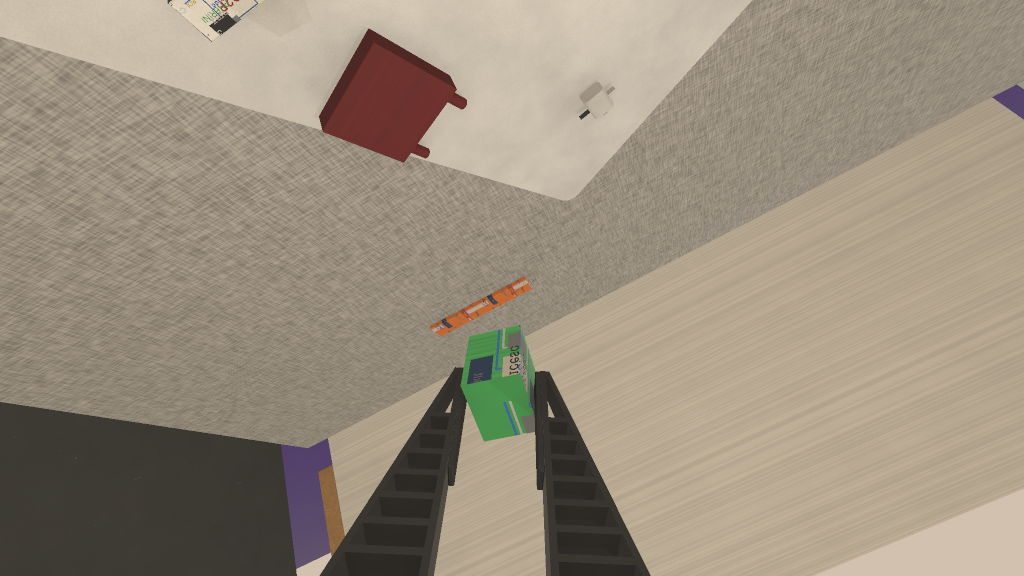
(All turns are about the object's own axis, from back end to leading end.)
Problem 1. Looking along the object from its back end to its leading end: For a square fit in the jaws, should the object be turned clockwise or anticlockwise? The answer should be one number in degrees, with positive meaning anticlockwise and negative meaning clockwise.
-18

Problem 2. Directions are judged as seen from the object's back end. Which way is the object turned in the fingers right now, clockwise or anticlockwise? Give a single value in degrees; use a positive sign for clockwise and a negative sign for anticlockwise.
-18

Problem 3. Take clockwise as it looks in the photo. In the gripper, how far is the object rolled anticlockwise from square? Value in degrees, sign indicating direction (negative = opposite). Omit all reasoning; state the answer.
+18

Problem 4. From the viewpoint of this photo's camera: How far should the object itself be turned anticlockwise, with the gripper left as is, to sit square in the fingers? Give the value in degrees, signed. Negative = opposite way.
-18
